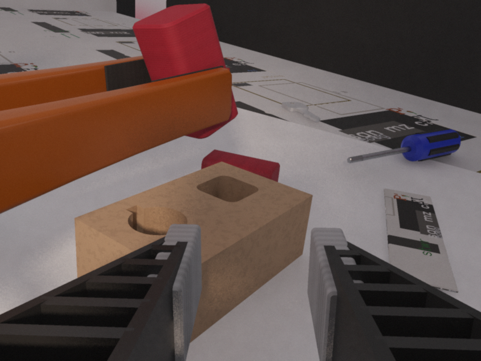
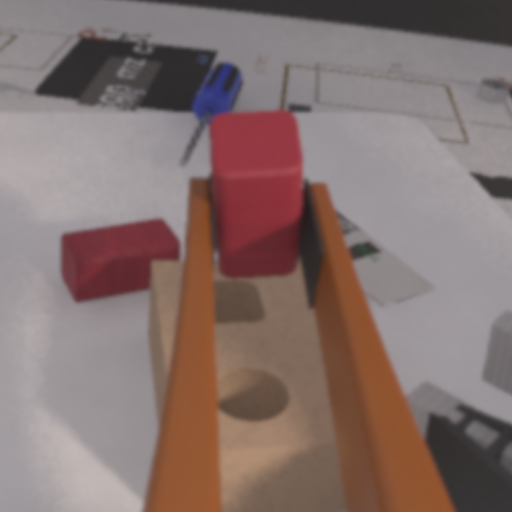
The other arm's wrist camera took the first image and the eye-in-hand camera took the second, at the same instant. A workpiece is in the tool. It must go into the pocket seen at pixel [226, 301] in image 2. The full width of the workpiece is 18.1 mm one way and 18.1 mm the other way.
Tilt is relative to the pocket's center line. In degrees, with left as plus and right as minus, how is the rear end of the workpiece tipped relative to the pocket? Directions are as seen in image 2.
+5°
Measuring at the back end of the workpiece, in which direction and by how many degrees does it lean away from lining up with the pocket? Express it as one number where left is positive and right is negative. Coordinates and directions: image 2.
+5°
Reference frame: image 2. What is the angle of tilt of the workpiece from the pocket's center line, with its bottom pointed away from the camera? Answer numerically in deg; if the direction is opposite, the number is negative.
+21
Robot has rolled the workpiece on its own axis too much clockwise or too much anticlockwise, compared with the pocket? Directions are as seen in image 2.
clockwise
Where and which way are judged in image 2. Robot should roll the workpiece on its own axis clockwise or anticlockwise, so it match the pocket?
anticlockwise
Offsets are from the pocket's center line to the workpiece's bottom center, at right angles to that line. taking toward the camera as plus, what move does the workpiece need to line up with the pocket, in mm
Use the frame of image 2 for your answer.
-17.3 mm
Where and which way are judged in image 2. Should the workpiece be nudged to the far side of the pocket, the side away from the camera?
Yes
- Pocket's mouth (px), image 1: (227, 188)
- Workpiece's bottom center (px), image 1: (204, 123)
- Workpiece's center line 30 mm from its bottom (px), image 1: (175, 30)
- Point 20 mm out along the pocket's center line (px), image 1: (232, 137)
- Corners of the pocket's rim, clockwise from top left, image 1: (192, 187), (223, 174), (262, 189), (232, 204)
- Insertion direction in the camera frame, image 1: [-0.10, 0.91, 0.40]
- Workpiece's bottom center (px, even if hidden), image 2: (256, 247)
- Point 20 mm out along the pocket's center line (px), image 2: (234, 237)
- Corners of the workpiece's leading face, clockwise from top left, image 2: (219, 221), (289, 217), (296, 274), (221, 279)
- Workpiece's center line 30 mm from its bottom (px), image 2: (255, 156)
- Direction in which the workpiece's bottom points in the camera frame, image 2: [0.11, 0.71, 0.69]
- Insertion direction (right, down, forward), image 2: [-0.05, 0.91, 0.42]
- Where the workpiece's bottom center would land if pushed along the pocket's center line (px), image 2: (242, 344)
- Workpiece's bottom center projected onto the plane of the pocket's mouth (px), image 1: (198, 204)
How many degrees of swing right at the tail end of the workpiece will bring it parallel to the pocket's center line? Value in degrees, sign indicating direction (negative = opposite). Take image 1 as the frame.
+19
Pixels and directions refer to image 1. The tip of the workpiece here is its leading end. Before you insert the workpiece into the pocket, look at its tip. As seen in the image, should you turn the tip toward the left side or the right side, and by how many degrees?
The left side, 19 degrees
